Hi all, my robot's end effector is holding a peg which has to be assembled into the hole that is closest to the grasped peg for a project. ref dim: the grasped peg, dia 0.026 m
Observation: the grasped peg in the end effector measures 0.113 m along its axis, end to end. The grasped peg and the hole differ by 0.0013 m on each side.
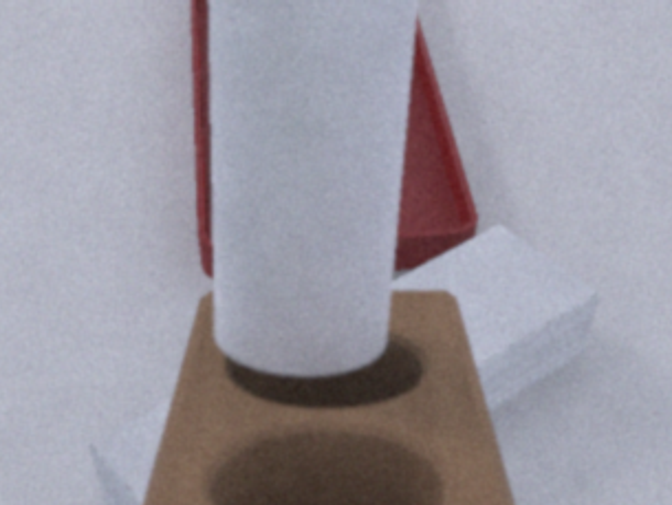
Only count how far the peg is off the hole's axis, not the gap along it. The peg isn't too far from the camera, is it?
Yes, it is.
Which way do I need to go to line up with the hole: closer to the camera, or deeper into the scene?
Closer to the camera.
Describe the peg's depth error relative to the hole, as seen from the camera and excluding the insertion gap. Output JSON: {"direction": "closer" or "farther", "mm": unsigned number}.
{"direction": "farther", "mm": 4.4}
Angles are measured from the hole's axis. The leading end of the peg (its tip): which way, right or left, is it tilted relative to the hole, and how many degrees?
Left, 2.8°
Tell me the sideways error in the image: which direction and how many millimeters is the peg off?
Left, 3.9 mm
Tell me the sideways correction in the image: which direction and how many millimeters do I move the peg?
Right, 3.9 mm
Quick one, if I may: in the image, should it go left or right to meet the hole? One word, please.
right
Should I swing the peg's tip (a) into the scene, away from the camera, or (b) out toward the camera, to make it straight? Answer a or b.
b
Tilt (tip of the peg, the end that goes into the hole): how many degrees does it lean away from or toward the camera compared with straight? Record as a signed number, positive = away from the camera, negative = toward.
3.4°
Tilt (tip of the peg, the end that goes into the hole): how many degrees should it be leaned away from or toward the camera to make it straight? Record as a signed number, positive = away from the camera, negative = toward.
-3.4°
